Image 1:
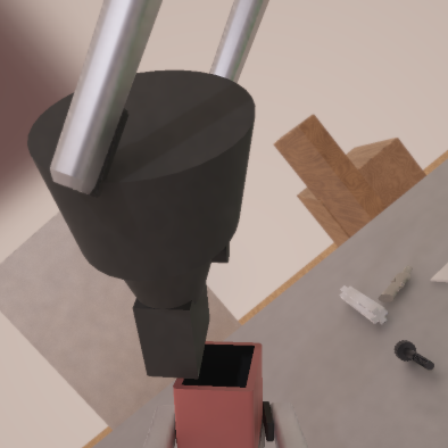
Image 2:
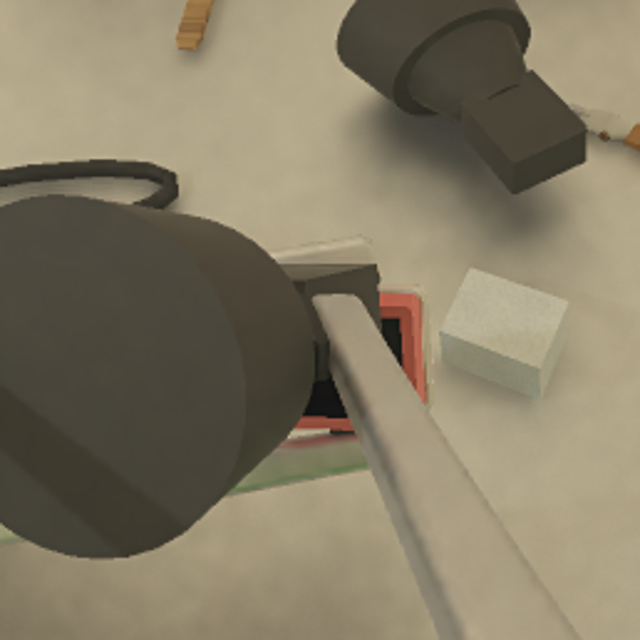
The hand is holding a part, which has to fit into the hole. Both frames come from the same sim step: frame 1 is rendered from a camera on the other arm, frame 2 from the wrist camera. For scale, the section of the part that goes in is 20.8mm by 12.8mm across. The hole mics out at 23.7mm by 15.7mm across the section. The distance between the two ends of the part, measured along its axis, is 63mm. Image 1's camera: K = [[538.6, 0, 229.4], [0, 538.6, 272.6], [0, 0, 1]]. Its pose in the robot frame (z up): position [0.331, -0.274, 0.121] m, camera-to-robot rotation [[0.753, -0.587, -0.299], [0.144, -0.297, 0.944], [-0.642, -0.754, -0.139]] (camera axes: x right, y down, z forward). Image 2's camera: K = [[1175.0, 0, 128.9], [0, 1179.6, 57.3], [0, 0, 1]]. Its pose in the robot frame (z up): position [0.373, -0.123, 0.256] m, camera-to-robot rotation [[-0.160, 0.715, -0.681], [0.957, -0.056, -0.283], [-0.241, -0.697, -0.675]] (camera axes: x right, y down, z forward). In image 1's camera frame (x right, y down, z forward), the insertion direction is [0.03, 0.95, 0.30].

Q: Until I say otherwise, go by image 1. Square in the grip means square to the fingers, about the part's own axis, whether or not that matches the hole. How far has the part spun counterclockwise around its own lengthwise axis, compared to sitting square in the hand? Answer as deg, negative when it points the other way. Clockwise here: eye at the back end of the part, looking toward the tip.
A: 1
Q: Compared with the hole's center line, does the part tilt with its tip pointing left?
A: No
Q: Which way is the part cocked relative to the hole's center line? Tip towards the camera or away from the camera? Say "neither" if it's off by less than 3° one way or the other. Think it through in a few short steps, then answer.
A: If it were straight, the part would be seen about 65° from end-on
It's seen about 44° from end-on
Its back end leans 65 - 44 = 21° towards the camera, so its tip points away from the camera
Answer: Away
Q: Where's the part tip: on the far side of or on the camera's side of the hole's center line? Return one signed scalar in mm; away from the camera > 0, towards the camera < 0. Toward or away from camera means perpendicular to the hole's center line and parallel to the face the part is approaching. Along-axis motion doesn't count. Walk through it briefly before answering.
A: Tip at [180, 348], hole at [220, 363]
Gap along the axis ≈ 3.9 mm
Pushed straight in, it lands at [181, 362]
Its miss has a component of 4.2 px away from the camera
Scale that way ≈ 1.73 px/mm
Offset = 4.2 / 1.73 = 2.4 mm
Answer: 2.4
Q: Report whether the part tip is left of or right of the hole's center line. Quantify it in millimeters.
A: 10.2 mm left
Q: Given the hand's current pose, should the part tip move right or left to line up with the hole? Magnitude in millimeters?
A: 10.2 mm right
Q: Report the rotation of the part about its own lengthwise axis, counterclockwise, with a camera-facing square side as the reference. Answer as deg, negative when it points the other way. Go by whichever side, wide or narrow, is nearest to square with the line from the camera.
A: -17
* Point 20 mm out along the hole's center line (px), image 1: [217, 291]
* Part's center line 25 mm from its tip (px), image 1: [169, 273]
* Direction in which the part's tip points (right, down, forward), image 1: [0.05, 0.78, 0.62]
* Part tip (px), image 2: [323, 303]
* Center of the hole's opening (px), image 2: [328, 367]
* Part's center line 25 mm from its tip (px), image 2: [238, 326]
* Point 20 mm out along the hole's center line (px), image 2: [311, 388]
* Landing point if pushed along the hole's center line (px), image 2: [326, 301]
